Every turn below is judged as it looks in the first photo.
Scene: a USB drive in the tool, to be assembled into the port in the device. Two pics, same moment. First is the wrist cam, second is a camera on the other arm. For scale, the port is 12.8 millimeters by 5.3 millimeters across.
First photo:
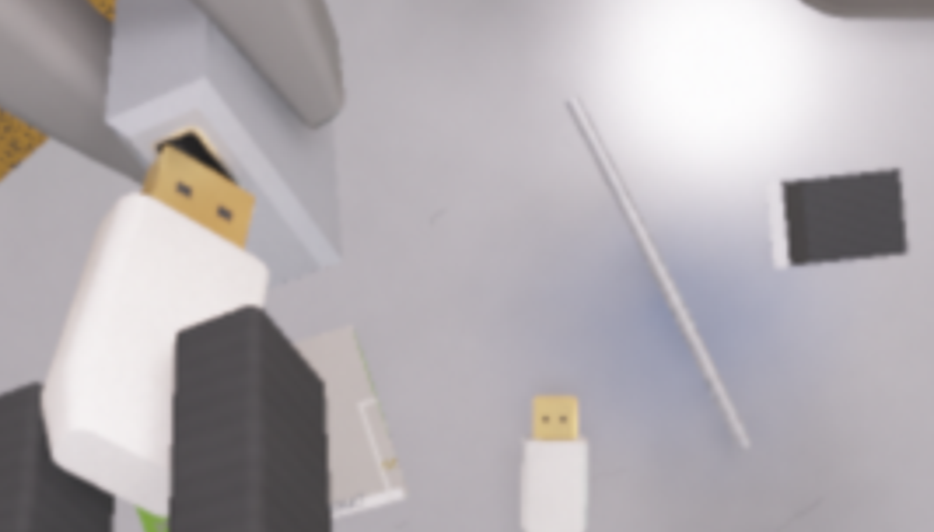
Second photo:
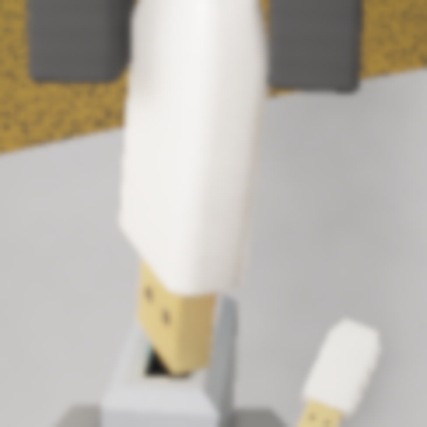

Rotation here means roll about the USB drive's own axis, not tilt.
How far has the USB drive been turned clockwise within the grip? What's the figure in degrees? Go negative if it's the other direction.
-29
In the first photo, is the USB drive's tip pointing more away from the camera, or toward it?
away
